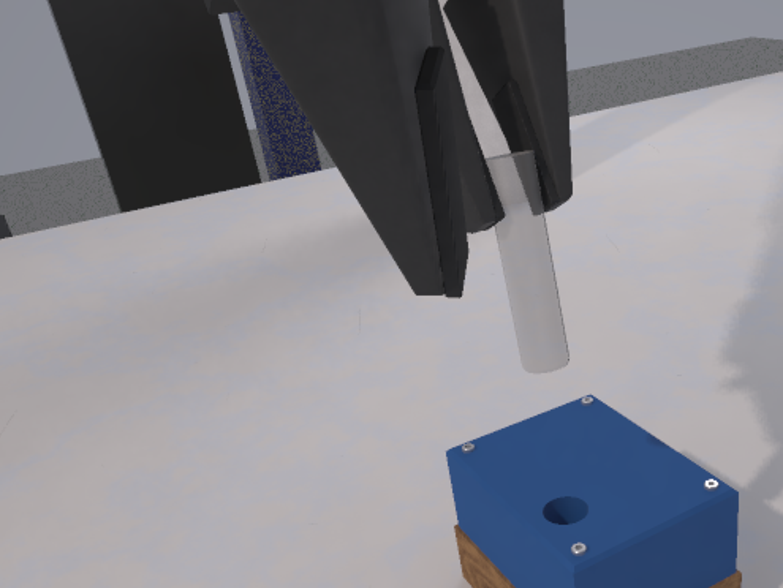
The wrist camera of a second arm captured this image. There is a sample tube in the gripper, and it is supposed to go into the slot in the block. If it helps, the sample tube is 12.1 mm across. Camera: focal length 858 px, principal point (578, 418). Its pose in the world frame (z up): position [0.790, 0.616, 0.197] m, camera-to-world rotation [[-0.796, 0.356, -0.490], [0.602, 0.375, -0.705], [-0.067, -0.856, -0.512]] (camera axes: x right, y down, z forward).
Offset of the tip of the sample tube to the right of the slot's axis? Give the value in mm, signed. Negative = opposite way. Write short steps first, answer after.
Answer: Tip at (546, 366), slot at (565, 510)
Gap along the axis ≈ 45.3 mm
Pushed straight in, it lands at (560, 510)
Its miss has a component of 4.9 px left
Scale that way ≈ 3.6 px/mm
Offset = 4.9 / 3.6 = 1.4 mm
Final answer: -1.4
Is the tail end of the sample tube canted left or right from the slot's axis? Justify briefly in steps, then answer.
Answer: Tip at (546, 366)
50 mm back along its center line: (508, 161)
If it were straight, that would be at (527, 165)
The difference has a component of 18.7 px left
At about 4.44 px/mm, that's 18.7 / 4.44 = 4.2 mm
Its tail end leans asin(4.2 / 50) = 5° that way, so its tip points right
Final answer: Left
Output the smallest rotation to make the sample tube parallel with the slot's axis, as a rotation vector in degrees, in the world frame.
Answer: [-11, 1, 0]
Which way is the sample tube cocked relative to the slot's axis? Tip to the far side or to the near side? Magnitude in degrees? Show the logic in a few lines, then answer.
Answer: If it were straight, the sample tube would be seen about 63° from end-on
It's seen about 73° from end-on
Its tail end leans 73 - 63 = 10° to the far side, so its tip points to the near side
Final answer: Near side, 10°
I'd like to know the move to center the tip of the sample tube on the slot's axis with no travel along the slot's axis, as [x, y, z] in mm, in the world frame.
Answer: [-1.1, 0.8, 0.0]
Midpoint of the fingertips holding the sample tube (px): (520, 216)
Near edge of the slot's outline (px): (567, 524)
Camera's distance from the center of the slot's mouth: 24.0 cm
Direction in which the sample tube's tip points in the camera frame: [0.16, 0.92, 0.36]
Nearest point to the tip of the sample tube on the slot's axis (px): (552, 365)
